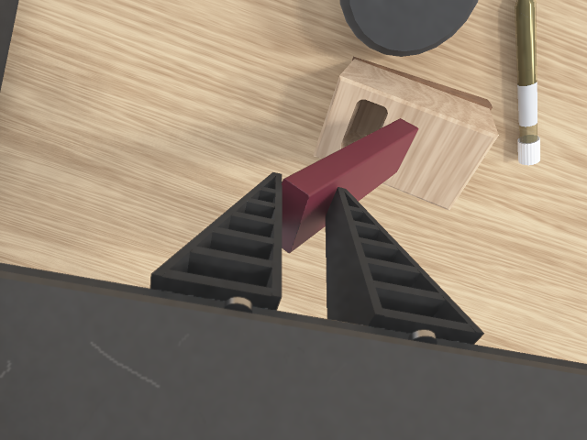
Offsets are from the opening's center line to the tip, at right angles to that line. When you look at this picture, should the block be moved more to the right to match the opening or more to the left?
left
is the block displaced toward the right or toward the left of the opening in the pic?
toward the right
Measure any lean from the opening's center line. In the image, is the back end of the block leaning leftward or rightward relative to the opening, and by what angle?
Leftward, 19.6°
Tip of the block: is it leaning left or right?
Right.
